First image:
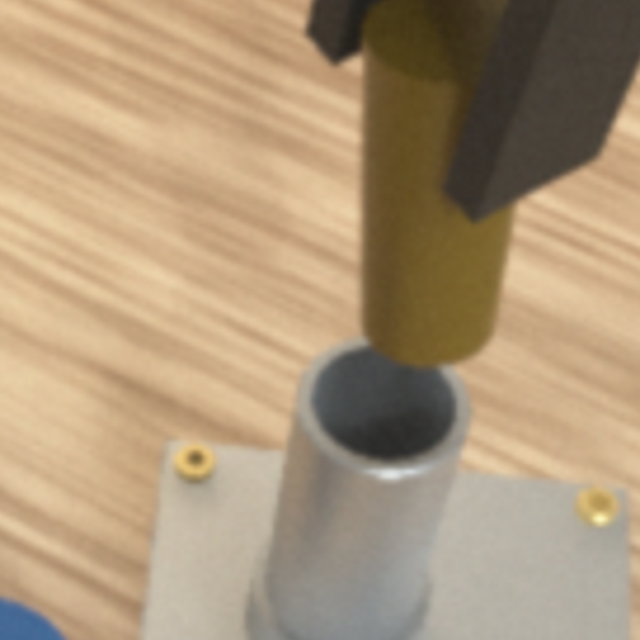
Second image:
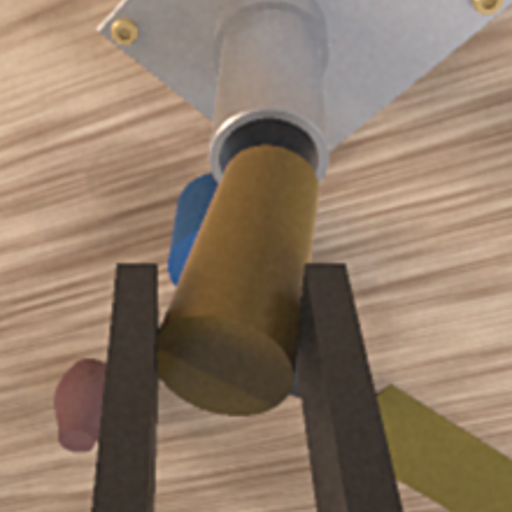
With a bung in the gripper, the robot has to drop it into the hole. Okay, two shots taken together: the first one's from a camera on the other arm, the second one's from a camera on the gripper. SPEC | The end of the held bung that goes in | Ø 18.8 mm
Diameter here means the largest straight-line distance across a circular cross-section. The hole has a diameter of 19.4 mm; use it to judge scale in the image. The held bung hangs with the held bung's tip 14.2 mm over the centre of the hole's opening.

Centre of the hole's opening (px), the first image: [383, 402]
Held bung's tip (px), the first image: [427, 319]
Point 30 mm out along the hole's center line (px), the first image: [420, 245]
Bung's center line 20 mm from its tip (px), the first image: [438, 193]
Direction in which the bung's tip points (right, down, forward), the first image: [0.09, 0.61, 0.79]
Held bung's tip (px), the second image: [270, 186]
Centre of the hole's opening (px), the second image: [268, 160]
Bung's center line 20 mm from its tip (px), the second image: [250, 259]
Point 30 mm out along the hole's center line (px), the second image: [266, 263]
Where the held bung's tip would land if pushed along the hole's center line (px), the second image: [271, 142]
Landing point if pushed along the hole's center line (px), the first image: [410, 390]
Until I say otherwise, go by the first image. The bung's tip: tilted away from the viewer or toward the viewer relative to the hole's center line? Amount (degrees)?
5.6 degrees toward
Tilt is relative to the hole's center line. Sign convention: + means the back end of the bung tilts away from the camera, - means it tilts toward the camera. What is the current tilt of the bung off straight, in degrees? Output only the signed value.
+5.6
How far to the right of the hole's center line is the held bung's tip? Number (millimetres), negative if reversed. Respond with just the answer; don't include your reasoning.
3.0
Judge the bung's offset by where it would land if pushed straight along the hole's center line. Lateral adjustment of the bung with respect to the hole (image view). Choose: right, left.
Left
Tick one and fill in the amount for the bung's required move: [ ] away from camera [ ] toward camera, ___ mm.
Toward camera, 2.9 mm
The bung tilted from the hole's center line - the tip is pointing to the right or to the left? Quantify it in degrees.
6.6 degrees right
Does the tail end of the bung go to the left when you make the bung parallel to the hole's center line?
No
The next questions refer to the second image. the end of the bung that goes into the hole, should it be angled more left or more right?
left
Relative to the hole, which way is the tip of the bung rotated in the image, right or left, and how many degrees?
Right, 8.6 degrees
